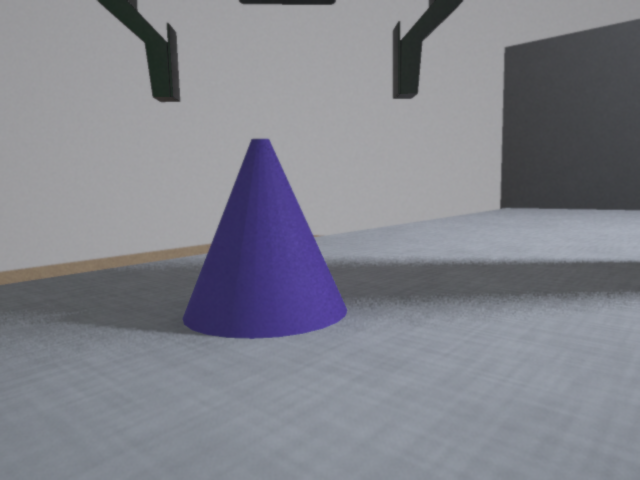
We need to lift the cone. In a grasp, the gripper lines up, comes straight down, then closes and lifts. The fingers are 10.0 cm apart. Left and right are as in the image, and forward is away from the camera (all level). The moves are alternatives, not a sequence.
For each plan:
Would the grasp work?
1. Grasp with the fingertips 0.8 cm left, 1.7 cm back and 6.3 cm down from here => Yes
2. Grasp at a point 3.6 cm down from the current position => No
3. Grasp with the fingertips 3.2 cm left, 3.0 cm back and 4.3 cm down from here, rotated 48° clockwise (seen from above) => No
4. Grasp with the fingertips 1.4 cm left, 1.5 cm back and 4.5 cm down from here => Yes
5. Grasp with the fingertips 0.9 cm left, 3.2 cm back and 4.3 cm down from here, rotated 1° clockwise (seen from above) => No
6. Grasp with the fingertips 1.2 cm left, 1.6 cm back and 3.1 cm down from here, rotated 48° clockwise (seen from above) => Yes
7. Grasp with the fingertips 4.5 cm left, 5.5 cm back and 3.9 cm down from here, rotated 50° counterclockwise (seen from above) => No
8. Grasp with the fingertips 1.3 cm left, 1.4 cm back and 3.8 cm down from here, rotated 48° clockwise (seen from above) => Yes
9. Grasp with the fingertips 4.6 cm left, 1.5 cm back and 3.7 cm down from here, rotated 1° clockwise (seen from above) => Yes
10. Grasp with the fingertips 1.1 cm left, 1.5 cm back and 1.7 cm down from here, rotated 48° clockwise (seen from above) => No
